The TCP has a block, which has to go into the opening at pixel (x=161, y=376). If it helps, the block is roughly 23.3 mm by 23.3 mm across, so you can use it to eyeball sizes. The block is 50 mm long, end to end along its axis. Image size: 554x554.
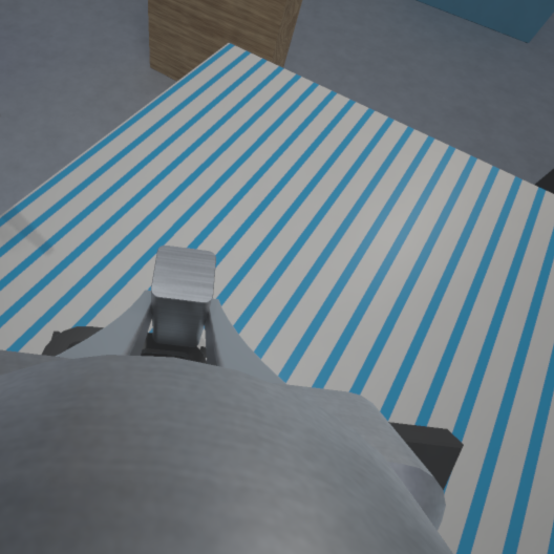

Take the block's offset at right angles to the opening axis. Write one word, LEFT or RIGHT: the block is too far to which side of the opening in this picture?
RIGHT
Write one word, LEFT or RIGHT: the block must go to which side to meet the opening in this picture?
LEFT
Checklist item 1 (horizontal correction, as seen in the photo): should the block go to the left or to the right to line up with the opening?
Left
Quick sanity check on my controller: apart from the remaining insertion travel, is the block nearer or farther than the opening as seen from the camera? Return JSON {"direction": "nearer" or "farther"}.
{"direction": "farther"}
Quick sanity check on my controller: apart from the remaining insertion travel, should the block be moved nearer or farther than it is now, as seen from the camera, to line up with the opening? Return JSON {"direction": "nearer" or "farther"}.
{"direction": "nearer"}
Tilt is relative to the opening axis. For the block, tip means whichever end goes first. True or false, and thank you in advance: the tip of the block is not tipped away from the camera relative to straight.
False
